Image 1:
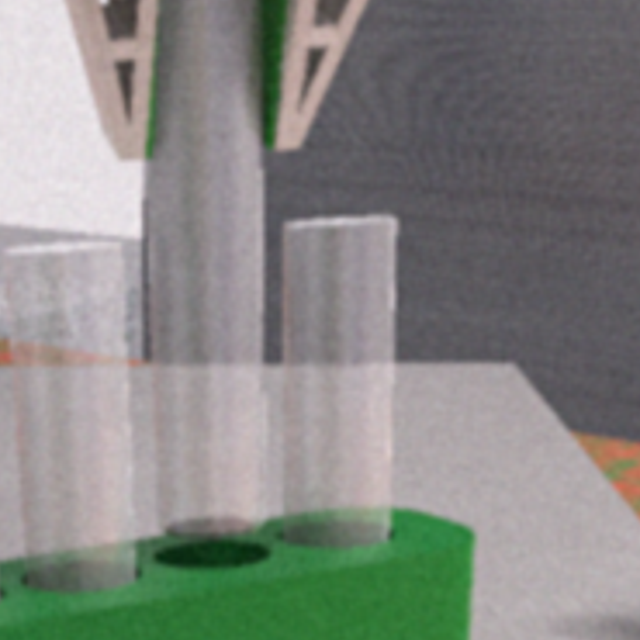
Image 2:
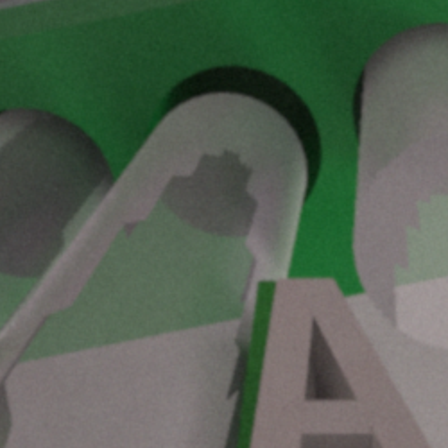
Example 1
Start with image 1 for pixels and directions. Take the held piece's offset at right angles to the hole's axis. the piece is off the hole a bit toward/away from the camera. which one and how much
toward, 0.8 mm
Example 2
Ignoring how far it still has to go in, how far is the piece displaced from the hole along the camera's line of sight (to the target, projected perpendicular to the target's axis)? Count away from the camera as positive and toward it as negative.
-0.8 mm
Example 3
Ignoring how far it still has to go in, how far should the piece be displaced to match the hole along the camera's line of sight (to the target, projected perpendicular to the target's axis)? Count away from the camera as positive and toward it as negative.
+0.8 mm
